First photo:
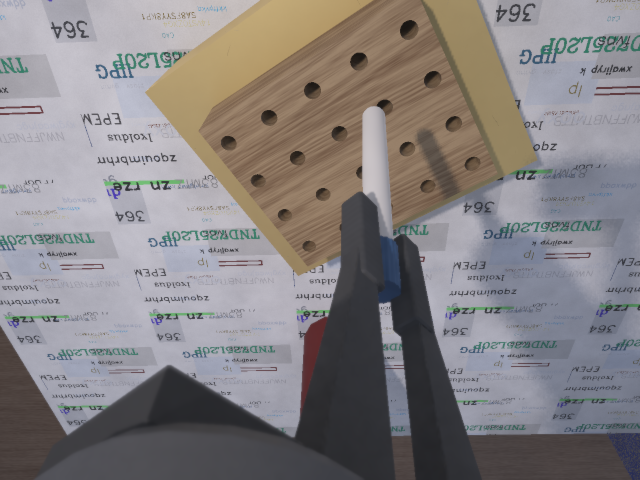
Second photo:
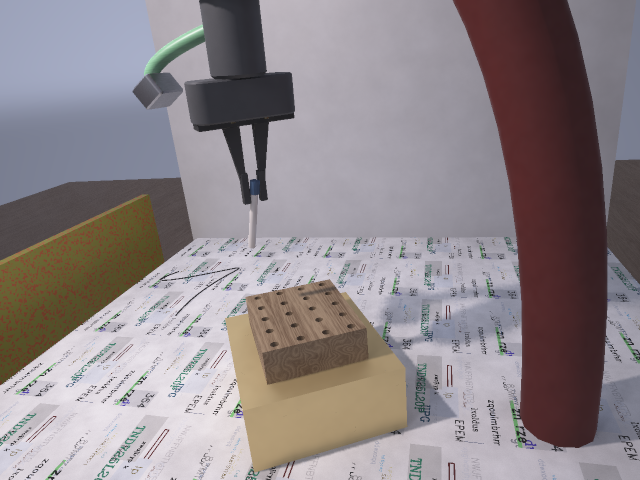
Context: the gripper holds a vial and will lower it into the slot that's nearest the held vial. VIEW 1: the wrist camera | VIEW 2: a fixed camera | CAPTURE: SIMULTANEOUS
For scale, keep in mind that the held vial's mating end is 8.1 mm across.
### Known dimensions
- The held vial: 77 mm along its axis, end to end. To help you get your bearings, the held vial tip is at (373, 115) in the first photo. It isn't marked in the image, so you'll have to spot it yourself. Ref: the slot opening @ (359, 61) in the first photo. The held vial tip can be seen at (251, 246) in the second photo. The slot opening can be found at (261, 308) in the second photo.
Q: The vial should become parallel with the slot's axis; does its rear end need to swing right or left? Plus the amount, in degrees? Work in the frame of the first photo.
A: Right, 2.8°
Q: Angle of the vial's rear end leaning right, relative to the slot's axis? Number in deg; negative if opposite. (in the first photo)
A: -2.8
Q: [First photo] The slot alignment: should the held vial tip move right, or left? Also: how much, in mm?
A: Left, 0.6 mm
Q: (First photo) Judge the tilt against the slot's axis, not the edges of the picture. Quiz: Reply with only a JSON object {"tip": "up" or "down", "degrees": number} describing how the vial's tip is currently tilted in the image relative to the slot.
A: {"tip": "up", "degrees": 12.7}
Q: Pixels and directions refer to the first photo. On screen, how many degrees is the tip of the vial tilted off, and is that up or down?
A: 12.7°, up
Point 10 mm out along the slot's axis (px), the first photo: (360, 66)
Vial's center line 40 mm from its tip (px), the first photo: (376, 190)
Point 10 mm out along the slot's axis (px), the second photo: (260, 300)
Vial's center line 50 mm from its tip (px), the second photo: (253, 205)
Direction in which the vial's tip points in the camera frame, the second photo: [-0.11, 0.89, 0.45]
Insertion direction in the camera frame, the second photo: [0.09, 0.93, 0.35]
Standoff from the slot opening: 76.4 mm
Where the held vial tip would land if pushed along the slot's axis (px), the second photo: (261, 307)
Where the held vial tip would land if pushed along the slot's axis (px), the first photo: (360, 60)
